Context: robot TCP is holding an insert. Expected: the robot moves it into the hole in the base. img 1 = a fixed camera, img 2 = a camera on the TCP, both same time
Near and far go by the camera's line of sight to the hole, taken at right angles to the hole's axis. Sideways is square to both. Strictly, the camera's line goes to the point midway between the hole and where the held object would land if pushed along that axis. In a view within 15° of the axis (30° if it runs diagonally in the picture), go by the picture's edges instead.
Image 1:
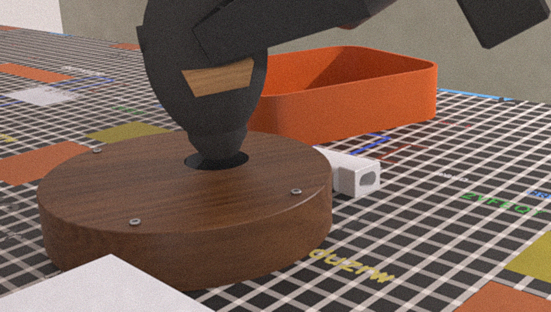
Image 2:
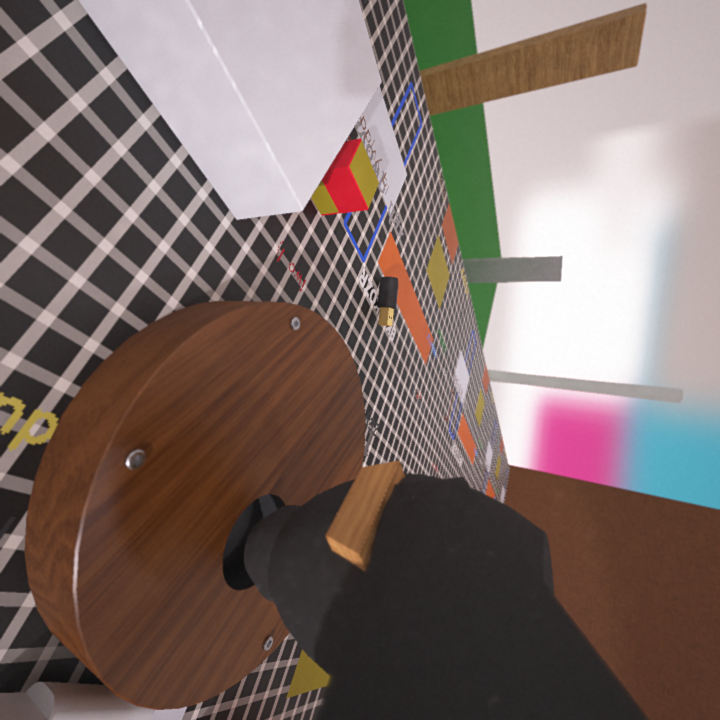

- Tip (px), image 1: x=220, y=150
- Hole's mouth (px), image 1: x=216, y=159
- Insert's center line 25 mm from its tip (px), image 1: x=213, y=104
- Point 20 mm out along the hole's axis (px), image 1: x=213, y=121
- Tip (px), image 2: x=264, y=547
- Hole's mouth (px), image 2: x=258, y=540
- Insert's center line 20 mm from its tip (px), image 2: x=310, y=555
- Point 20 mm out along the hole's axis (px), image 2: x=302, y=560
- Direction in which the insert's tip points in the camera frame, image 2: [-0.87, 0.10, 0.49]
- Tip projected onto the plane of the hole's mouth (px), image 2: x=253, y=542
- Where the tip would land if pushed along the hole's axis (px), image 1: x=220, y=159

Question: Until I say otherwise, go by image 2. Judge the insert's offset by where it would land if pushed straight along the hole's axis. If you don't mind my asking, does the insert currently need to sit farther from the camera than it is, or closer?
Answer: farther

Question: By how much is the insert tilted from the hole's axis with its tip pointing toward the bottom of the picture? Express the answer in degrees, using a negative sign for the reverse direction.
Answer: 9
